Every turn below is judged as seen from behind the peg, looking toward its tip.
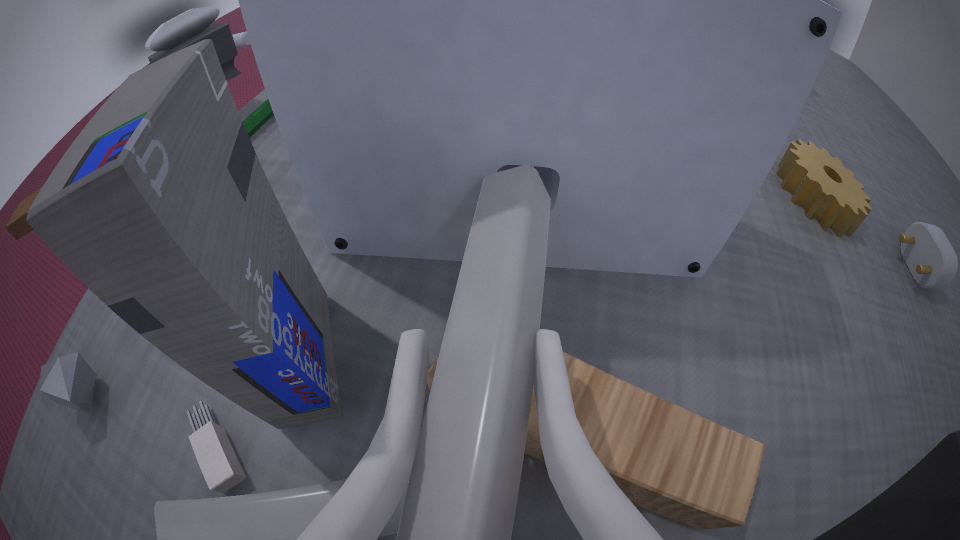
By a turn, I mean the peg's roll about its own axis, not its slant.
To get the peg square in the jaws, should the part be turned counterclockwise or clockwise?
Clockwise
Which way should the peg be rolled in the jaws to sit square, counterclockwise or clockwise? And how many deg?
27° clockwise
